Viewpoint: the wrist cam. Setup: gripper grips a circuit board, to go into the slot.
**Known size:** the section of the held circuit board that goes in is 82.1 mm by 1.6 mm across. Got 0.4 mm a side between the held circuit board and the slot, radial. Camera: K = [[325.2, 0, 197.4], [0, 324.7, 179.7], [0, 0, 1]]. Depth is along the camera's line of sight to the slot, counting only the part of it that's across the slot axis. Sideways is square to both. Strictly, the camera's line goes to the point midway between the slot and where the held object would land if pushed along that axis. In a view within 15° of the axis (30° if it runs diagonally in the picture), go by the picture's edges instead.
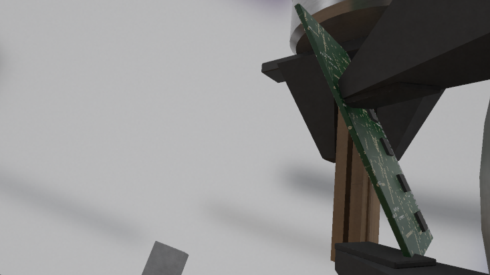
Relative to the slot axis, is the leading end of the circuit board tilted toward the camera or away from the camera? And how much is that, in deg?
Away, 6°
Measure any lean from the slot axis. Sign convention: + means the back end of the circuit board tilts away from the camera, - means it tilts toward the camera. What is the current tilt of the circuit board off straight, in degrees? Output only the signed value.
-6
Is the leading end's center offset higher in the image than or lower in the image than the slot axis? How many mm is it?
Higher, 14 mm
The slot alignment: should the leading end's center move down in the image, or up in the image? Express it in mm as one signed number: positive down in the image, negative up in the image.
+14
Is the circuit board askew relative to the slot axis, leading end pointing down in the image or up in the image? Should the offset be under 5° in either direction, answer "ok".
ok
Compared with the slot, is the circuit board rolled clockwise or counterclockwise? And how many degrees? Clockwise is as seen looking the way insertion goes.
Counterclockwise, 23°
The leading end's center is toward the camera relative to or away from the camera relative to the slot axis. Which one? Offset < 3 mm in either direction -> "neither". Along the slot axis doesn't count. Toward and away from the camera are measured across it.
Toward
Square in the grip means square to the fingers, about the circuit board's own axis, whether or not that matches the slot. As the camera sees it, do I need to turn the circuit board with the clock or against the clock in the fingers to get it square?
with
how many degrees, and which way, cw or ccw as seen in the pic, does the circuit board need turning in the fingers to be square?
23° cw
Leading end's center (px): (385, 139)
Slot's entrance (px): (349, 160)
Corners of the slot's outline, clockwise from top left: (351, 74), (356, 73), (347, 249), (342, 248)
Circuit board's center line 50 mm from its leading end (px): (351, 124)
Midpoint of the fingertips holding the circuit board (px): (352, 175)
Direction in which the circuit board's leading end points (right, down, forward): [0.64, -0.01, 0.77]
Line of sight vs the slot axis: 20°
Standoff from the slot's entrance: 8 mm
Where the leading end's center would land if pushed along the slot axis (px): (390, 143)
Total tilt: 6°
